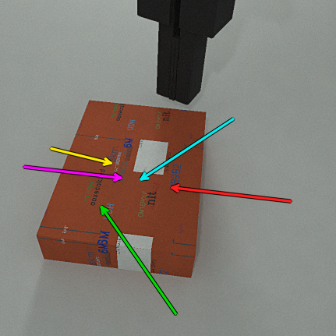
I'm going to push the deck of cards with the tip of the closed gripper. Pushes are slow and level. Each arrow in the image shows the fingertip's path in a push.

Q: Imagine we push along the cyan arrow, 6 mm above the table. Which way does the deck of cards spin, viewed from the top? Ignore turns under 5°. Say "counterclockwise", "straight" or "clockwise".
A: counterclockwise
